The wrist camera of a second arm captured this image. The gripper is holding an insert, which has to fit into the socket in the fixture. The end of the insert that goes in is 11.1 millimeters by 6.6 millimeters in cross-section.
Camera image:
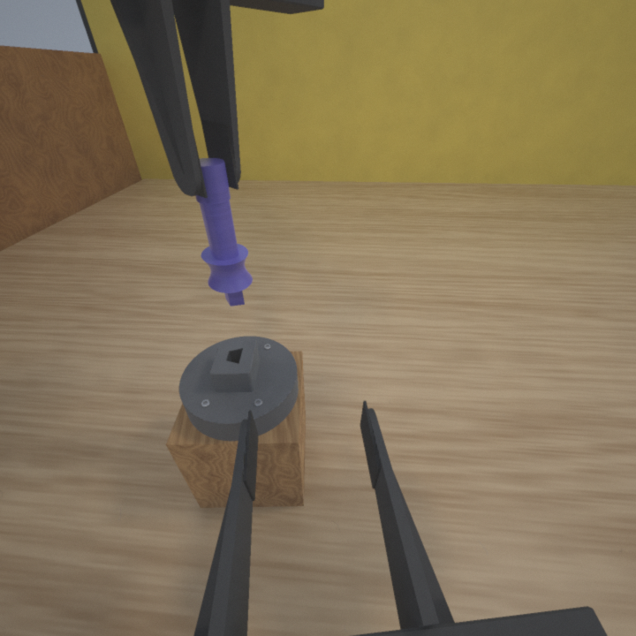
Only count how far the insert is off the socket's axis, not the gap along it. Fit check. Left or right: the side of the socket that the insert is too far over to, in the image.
Right

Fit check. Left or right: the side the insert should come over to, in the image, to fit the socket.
Left

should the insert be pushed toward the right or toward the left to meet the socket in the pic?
toward the left

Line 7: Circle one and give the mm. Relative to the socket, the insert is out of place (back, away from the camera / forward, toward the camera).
Back, away from the camera, 7.4 mm

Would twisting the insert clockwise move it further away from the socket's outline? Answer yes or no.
No

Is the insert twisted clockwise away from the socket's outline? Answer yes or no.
No

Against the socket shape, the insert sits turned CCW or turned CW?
CCW
